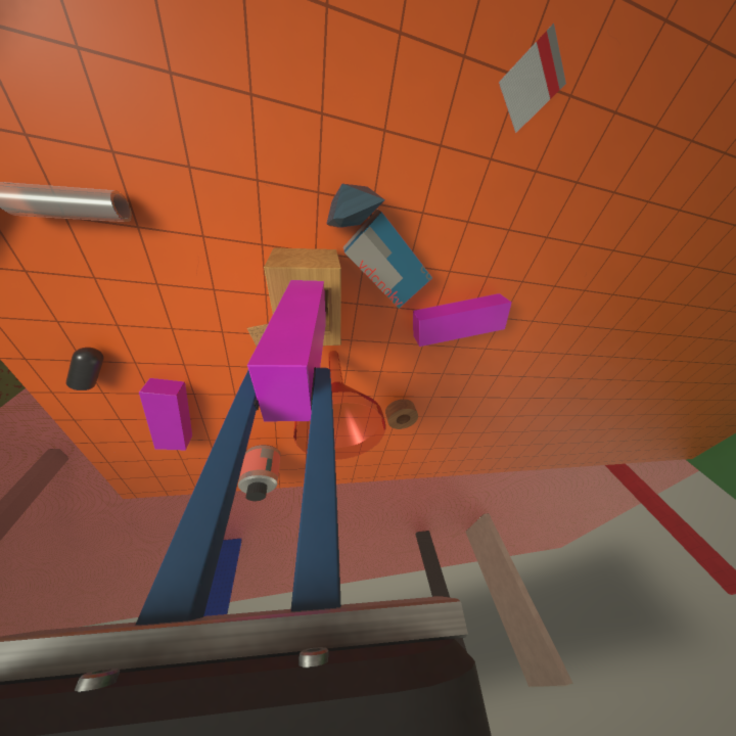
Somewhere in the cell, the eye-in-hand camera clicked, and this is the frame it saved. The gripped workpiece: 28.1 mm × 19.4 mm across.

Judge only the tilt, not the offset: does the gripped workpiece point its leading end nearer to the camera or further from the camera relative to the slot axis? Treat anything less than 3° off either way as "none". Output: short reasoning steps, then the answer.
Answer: If it were straight, the gripped workpiece would be seen about 24° from end-on
It's seen about 24° from end-on
Its tail end leans 24 - 24 = 0°
Final answer: none
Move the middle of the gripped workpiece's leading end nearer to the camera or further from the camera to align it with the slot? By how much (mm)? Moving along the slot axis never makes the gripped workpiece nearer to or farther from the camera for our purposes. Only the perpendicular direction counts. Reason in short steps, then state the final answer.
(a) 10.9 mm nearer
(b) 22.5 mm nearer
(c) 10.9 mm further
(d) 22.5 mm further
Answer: Leading end at [309, 302], slot at [312, 313]
Gap along the axis ≈ 7.6 mm
Pushed straight in, it lands at [309, 297]
Its miss has a component of 15.2 px nearer to the camera
Scale that way ≈ 1.39 px/mm
Offset = 15.2 / 1.39 = 10.9 mm
Final answer: c
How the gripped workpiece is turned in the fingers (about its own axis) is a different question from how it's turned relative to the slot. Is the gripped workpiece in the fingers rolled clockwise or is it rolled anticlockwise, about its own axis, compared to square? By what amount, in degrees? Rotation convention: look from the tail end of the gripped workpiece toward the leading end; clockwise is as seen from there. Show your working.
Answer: Across its leading end, its midline runs from [293, 302] to [324, 302]
Square in the fingers, that would run from [293, 302] to [324, 302]
So it's rolled about 0°
Final answer: 0°
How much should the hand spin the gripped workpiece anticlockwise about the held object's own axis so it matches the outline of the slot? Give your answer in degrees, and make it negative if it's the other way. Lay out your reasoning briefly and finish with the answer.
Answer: Across its leading end, its midline runs from [293, 302] to [324, 302]
Matched to the slot, that would run from [293, 302] to [324, 302]
So it's rolled about 0°
Final answer: 0
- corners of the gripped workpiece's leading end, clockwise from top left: [291, 279], [323, 280], [325, 322], [296, 322]
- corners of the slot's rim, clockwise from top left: [292, 290], [328, 290], [330, 332], [297, 333]
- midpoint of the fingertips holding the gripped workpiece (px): [290, 370]
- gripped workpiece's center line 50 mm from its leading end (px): [297, 344]
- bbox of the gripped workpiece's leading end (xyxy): [291, 279, 325, 322]
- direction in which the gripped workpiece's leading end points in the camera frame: [-0.07, -0.61, 0.79]
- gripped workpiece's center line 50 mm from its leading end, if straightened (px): [307, 346]
